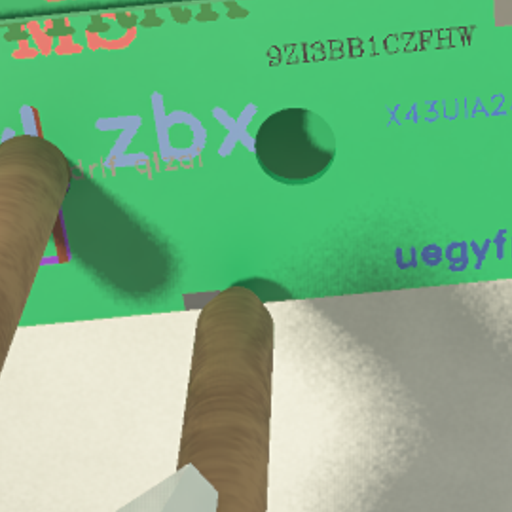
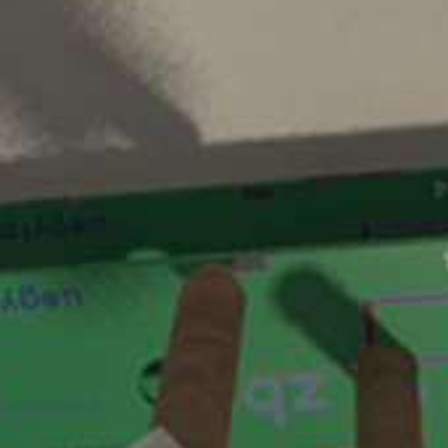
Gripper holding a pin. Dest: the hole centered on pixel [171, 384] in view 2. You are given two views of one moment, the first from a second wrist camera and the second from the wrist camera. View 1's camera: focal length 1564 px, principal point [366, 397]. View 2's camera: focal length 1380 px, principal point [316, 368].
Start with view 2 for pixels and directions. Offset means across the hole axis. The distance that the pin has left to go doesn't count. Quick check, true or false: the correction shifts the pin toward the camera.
False
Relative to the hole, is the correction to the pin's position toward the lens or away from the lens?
Away from the lens
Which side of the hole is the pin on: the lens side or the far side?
the lens side
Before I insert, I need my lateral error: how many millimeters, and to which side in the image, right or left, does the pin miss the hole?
3.3 mm, right
